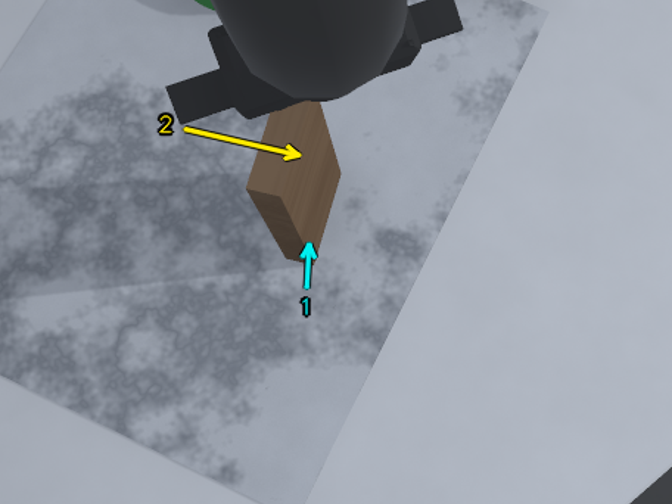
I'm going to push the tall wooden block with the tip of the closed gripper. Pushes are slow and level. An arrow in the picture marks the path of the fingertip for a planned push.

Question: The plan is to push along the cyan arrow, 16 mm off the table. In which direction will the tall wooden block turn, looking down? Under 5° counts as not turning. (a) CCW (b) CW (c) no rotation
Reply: c
